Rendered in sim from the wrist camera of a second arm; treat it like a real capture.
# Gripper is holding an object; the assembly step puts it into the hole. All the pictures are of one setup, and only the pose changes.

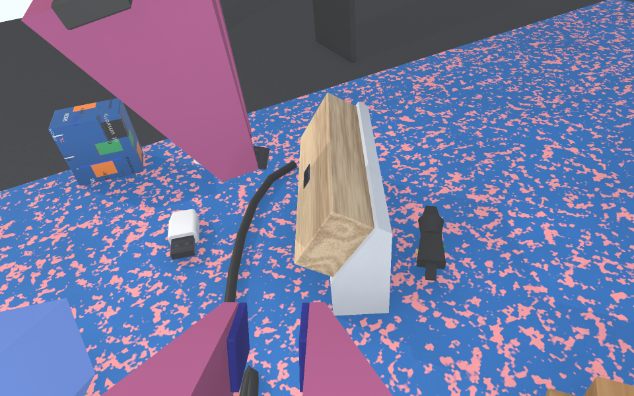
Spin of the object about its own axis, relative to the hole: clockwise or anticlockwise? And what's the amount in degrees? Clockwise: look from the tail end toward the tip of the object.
0.0°
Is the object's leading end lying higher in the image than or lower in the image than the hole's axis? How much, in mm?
0 mm
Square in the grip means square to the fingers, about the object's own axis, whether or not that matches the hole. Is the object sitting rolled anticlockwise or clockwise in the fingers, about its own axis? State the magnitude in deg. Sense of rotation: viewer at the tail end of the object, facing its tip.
4.2° anticlockwise
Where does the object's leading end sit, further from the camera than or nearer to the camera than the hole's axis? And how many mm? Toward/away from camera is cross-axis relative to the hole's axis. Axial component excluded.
3 mm nearer
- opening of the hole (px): (306, 176)
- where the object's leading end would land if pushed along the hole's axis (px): (308, 175)

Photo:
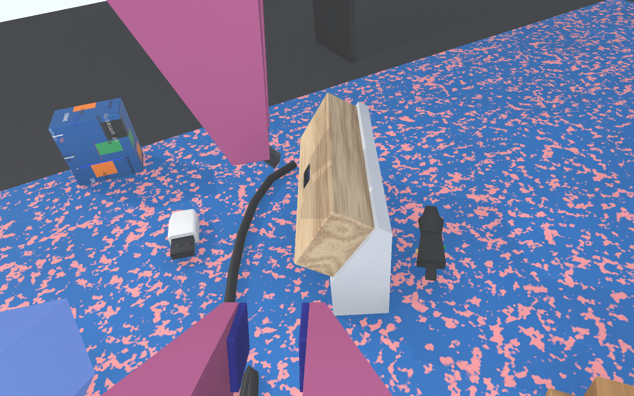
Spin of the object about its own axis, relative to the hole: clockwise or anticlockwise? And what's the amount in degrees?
14.9° anticlockwise
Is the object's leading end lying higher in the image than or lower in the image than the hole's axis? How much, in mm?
1 mm higher
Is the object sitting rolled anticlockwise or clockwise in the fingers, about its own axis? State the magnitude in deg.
13.3° anticlockwise
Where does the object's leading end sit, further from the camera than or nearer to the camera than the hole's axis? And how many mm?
2 mm further
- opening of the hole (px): (306, 176)
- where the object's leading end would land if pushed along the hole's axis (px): (306, 173)

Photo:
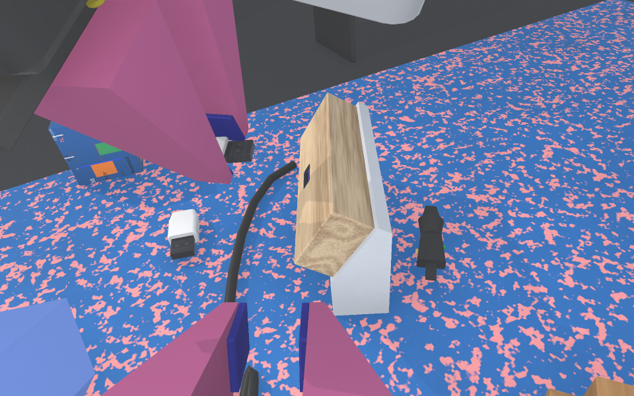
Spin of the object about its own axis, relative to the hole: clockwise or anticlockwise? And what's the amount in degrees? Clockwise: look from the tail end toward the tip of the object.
0.9° clockwise
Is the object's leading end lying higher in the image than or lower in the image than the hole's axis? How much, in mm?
1 mm higher
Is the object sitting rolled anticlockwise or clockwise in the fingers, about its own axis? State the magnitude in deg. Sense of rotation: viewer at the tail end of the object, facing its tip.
22.9° anticlockwise
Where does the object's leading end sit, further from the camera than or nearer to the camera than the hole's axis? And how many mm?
1 mm nearer
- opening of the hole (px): (306, 176)
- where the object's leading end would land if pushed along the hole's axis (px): (308, 173)

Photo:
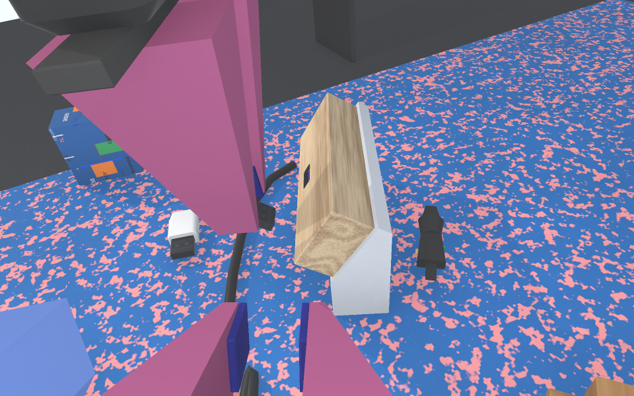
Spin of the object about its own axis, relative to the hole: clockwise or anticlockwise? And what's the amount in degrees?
1.8° anticlockwise
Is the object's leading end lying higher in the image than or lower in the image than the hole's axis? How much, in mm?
25 mm lower
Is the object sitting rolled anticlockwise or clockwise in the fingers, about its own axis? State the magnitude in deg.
5.5° anticlockwise
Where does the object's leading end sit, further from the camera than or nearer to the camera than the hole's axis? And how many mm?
10 mm nearer
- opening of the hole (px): (306, 176)
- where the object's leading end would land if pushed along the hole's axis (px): (292, 226)

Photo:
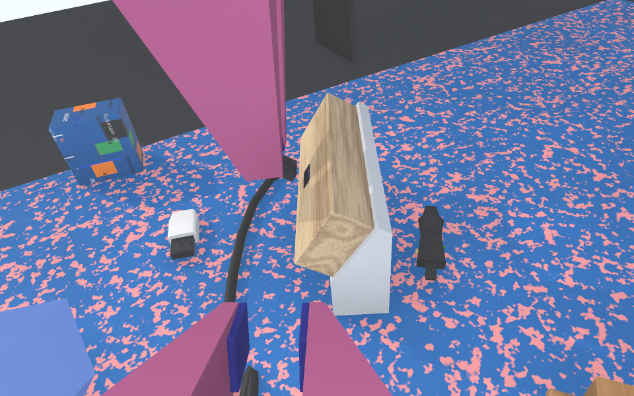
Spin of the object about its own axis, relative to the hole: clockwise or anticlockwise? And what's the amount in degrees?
0.0°
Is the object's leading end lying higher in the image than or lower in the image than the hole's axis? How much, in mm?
0 mm
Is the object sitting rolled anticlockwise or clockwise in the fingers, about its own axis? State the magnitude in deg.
0.0°
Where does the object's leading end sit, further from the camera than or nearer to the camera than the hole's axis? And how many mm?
0 mm
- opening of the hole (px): (306, 176)
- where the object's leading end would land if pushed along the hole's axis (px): (306, 176)

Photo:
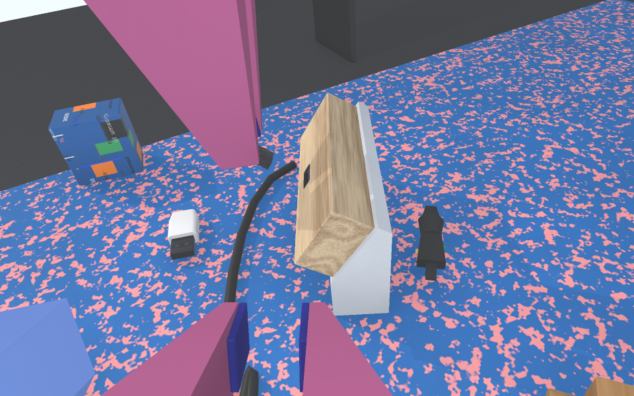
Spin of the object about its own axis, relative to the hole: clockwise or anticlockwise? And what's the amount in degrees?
11.1° anticlockwise
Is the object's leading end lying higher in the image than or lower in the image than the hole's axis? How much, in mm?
0 mm
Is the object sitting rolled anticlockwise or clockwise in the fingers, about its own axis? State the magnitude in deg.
11.0° anticlockwise
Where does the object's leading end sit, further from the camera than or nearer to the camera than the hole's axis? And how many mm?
0 mm
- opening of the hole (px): (306, 176)
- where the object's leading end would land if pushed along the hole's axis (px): (306, 176)

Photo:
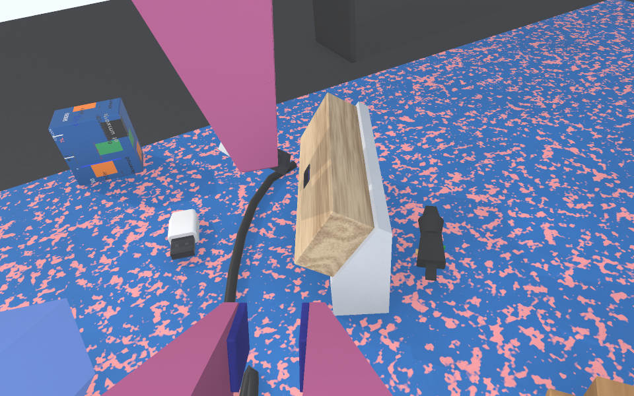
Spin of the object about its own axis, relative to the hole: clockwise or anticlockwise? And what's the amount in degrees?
0.7° clockwise
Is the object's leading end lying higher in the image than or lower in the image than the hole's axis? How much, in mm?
2 mm higher
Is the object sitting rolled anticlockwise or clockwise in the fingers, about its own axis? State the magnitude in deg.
7.1° clockwise
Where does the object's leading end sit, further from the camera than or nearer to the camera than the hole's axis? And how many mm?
1 mm nearer
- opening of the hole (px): (306, 176)
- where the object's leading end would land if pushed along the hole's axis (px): (308, 173)

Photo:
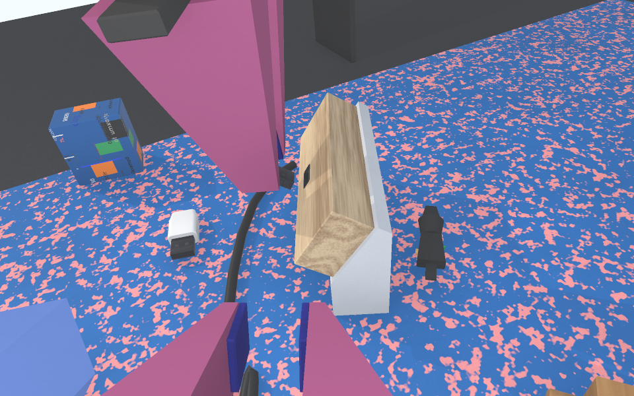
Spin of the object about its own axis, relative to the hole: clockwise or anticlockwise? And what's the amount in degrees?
13.1° anticlockwise
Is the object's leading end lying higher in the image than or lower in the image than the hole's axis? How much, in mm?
5 mm lower
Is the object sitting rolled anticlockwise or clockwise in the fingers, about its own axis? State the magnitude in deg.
19.2° anticlockwise
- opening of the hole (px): (306, 176)
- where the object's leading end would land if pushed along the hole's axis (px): (303, 185)
